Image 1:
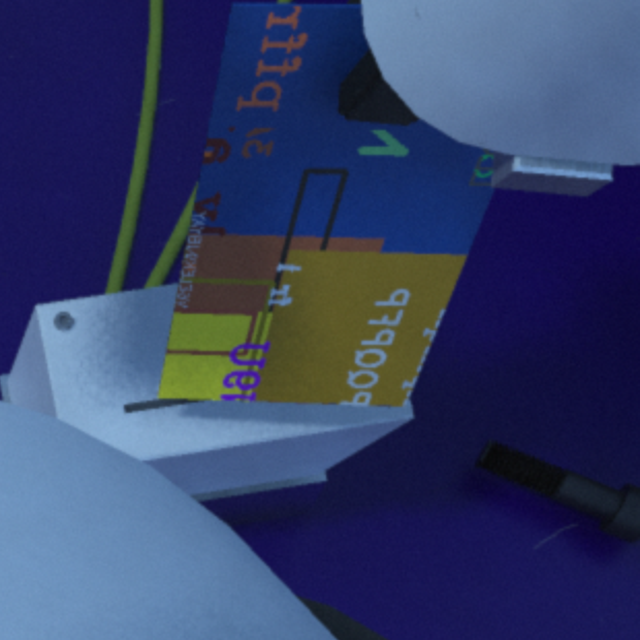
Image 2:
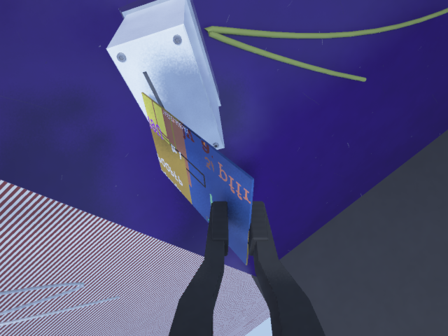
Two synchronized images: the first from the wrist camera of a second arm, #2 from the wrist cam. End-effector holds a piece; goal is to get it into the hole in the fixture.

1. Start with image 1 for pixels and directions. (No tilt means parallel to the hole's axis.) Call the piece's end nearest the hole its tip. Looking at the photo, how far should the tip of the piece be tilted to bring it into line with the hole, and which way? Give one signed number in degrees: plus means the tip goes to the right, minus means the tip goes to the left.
-2.7°
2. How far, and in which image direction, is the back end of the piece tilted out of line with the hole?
2.7° to the left
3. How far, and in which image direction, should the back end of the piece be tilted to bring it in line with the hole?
2.7° to the right
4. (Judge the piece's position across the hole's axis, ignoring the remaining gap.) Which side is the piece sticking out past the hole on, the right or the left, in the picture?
right
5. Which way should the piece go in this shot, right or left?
It should go left.
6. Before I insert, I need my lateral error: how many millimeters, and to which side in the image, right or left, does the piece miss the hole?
4.2 mm, right
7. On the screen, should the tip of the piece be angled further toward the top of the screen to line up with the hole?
Yes
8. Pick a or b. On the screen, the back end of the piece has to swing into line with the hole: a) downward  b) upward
a
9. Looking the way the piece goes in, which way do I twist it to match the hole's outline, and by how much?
Counterclockwise, 14.5°
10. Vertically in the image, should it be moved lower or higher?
Higher
